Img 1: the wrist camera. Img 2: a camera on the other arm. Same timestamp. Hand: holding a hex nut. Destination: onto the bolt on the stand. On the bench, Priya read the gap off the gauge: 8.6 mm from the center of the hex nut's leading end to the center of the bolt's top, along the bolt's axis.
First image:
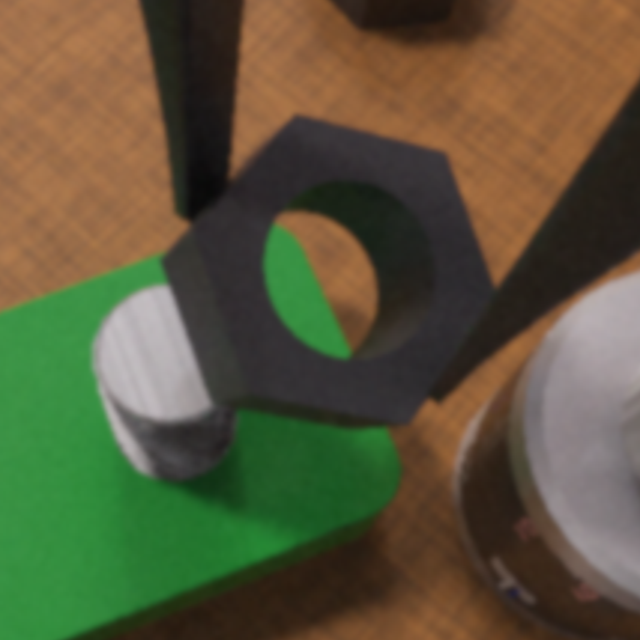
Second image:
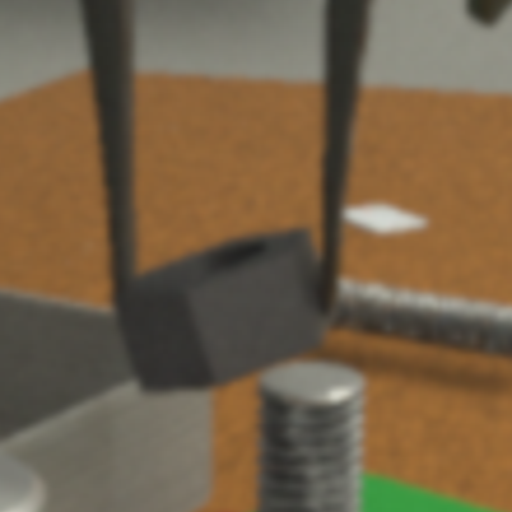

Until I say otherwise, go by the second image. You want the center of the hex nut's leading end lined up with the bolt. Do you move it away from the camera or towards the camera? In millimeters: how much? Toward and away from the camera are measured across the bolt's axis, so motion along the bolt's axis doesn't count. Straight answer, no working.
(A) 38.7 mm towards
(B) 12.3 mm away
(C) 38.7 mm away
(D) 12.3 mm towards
B

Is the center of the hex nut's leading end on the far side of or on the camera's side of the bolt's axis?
Camera's side

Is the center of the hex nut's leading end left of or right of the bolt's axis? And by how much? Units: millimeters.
Left, 12.3 mm

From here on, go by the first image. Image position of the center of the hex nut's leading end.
[301, 291]

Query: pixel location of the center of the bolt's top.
[169, 351]

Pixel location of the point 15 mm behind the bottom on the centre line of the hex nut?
[345, 271]

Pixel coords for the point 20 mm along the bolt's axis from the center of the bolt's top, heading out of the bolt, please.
[164, 298]

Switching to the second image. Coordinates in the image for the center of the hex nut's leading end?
[241, 354]

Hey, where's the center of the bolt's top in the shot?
[311, 378]

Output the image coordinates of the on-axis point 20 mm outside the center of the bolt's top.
[313, 272]

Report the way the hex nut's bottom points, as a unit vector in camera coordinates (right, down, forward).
[0.28, 0.95, 0.15]

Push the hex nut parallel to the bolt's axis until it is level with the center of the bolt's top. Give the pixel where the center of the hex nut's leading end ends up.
[241, 402]

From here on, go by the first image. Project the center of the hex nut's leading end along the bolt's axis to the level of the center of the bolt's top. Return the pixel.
[295, 314]

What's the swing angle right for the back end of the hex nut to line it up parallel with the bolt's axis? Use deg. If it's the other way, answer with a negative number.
-15
